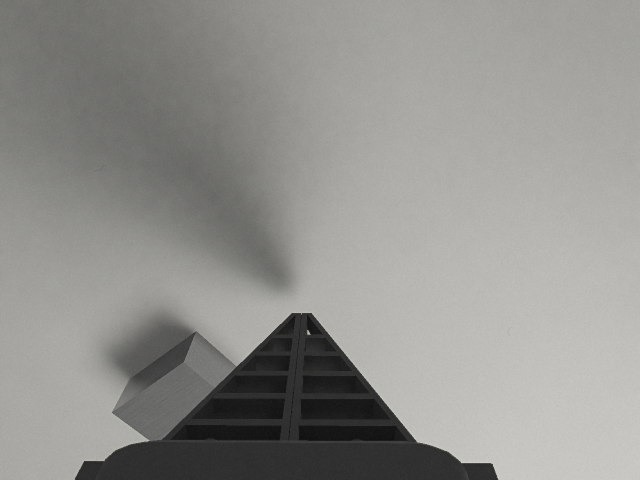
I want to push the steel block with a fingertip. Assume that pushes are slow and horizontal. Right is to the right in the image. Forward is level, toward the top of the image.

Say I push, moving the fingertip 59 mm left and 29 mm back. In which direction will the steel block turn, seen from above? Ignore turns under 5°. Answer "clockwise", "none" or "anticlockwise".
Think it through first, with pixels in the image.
The push goes from (301, 320) to (166, 374).
In the image, it goes mostly left.
The center of mass is at (184, 395). Projected to the push's height, it's at (183, 399).
The push's line passes above the center of mass.
Pushing left, above the center of mass, turns it counterclockwise.
Answer: anticlockwise
